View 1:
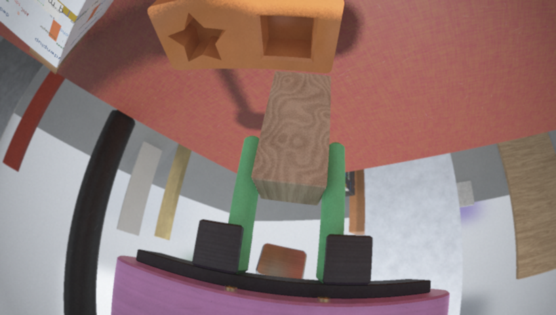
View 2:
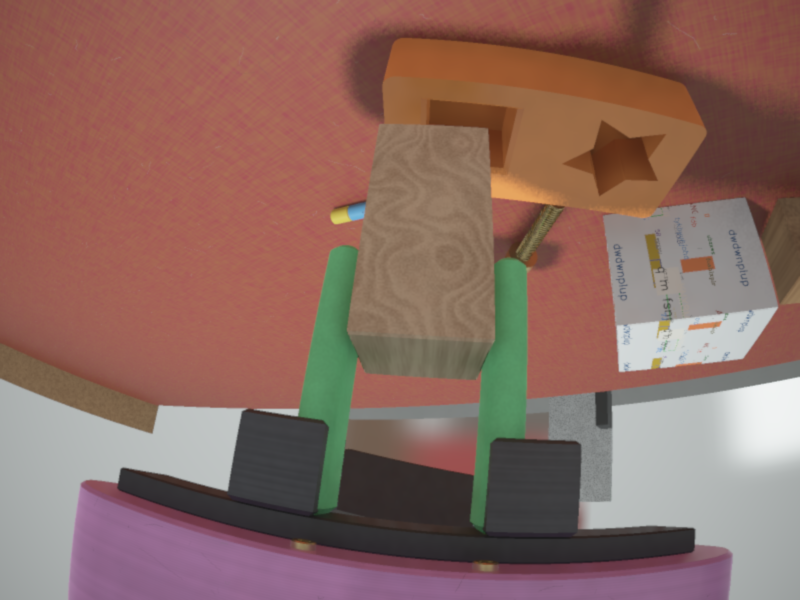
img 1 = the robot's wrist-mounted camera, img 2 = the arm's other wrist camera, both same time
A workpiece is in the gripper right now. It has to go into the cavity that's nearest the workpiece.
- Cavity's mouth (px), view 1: (286, 39)
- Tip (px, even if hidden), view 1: (302, 91)
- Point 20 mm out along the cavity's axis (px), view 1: (283, 57)
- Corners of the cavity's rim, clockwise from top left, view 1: (259, 16), (314, 19), (310, 60), (263, 57)
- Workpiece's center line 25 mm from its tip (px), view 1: (298, 123)
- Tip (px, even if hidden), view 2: (432, 160)
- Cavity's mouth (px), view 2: (468, 139)
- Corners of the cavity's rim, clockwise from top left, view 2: (426, 102), (517, 111), (503, 171), (424, 164)
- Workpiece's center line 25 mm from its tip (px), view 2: (429, 224)
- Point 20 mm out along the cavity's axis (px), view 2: (467, 176)
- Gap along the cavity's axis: 30.3 mm
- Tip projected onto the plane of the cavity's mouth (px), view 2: (438, 101)
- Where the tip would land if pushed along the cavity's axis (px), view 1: (304, 60)
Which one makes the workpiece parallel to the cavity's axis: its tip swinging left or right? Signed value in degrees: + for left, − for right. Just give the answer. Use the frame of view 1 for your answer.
2
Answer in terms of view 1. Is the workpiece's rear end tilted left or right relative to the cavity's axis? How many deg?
2° left
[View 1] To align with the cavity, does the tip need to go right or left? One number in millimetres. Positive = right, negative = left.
-13.5
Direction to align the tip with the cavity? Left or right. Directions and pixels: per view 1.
Left
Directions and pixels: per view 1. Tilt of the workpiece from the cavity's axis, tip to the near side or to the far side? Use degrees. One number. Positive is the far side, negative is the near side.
0
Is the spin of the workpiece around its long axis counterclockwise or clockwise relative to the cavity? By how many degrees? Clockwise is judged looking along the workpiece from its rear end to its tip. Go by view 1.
1° counterclockwise
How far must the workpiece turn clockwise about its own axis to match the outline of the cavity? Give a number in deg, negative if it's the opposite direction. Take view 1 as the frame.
1
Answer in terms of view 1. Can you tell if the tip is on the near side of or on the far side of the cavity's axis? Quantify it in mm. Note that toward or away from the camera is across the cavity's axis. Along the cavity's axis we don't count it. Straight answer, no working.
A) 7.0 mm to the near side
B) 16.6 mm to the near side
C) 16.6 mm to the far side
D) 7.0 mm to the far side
C
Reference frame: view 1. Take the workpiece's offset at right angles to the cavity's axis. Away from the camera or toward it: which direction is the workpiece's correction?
Toward the camera.
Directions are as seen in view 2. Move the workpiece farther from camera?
Yes
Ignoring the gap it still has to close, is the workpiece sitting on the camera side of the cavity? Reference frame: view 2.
Yes
